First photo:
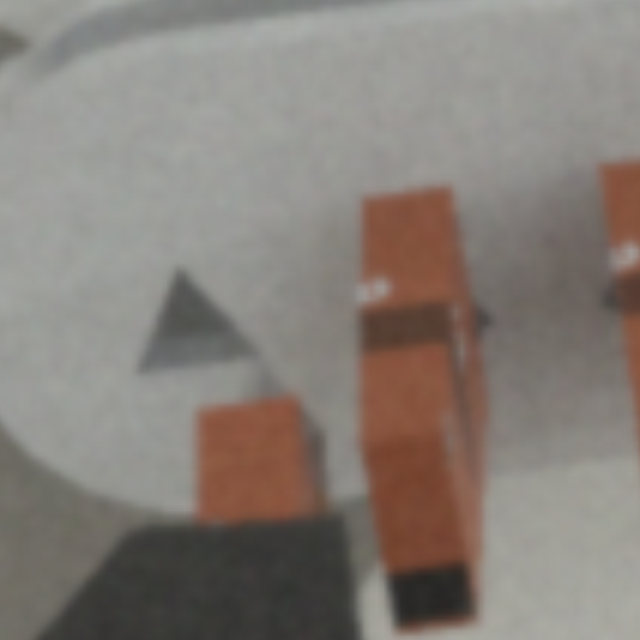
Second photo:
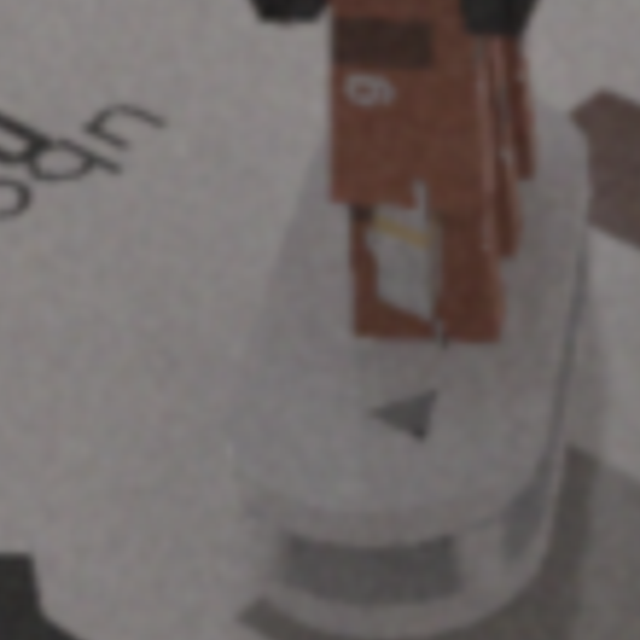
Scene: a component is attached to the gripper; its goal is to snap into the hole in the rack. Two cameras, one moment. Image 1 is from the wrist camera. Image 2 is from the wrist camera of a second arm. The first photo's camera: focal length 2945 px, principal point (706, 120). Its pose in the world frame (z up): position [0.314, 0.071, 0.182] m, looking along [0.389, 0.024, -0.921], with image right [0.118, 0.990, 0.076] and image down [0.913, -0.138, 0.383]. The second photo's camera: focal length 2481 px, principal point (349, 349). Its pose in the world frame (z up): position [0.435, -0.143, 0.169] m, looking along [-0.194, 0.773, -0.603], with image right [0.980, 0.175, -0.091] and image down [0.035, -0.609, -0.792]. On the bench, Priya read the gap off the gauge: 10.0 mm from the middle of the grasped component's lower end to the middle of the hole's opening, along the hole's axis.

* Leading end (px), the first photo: (266, 410)
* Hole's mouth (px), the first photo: (192, 332)
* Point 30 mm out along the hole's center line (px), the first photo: (144, 587)
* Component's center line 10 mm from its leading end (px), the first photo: (266, 497)
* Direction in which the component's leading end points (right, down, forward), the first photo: [-0.14, -0.40, 0.90]
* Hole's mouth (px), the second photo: (407, 414)
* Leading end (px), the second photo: (417, 301)
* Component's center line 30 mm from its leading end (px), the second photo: (405, 22)
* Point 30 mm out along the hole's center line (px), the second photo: (382, 156)
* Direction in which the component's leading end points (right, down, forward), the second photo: [0.05, 0.82, 0.56]
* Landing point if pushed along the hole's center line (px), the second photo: (424, 382)
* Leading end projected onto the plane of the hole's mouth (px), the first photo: (276, 333)
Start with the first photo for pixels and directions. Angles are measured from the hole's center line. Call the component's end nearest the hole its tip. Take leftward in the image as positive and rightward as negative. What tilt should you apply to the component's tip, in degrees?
-3.8°
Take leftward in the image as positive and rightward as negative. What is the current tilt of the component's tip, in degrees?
3.8°
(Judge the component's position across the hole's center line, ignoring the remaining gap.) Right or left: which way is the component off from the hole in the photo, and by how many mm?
Right, 5.1 mm
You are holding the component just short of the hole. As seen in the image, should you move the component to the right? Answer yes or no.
No
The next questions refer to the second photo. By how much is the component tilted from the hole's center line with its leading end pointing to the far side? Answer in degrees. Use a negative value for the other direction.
-2.9
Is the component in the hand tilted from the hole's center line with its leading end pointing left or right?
Left
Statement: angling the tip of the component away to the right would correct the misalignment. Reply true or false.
true
